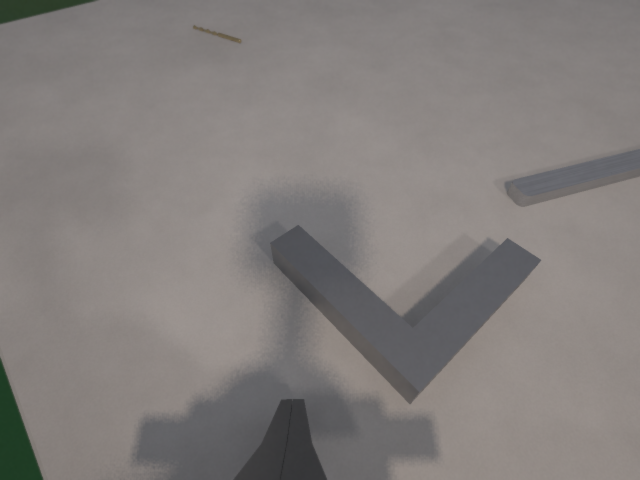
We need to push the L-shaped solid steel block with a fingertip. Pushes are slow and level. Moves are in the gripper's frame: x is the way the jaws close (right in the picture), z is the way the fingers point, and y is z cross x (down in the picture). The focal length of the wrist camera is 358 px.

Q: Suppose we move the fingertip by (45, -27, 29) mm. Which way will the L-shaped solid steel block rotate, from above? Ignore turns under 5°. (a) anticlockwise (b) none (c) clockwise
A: b

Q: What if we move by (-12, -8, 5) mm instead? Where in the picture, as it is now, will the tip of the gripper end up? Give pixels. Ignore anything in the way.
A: (263, 379)
